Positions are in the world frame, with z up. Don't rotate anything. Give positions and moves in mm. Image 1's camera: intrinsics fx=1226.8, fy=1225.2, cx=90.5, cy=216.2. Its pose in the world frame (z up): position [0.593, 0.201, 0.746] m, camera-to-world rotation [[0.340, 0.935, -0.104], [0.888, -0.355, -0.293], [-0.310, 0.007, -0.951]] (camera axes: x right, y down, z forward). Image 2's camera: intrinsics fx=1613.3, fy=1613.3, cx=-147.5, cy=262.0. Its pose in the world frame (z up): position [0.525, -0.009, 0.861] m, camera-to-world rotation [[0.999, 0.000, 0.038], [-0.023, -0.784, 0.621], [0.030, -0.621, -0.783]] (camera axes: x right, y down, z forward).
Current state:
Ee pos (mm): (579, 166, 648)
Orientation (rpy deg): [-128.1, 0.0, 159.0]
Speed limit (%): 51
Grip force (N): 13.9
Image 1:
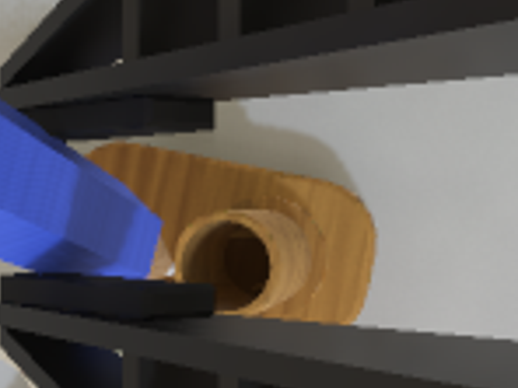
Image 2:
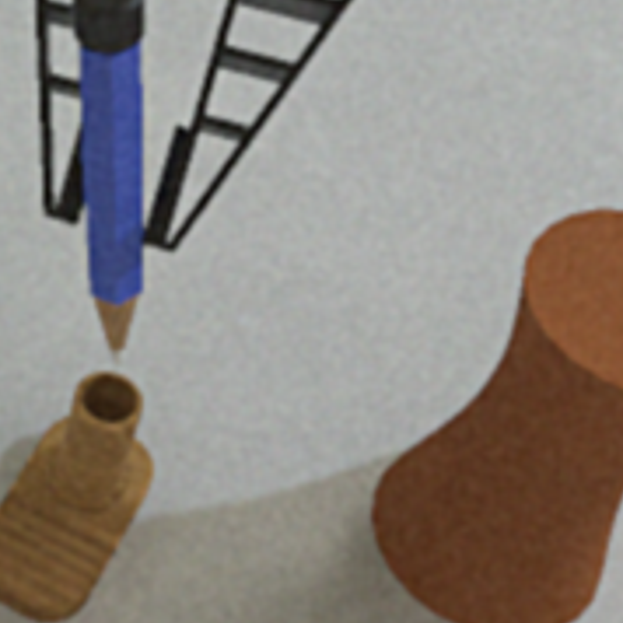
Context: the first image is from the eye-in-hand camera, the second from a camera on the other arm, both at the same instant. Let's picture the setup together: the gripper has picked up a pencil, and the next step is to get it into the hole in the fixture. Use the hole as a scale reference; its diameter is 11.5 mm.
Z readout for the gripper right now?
648

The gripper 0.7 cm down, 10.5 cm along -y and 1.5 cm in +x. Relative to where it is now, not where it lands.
(15, -105, -7)

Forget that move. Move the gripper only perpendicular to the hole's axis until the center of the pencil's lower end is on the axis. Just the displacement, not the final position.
(1, 3, 0)
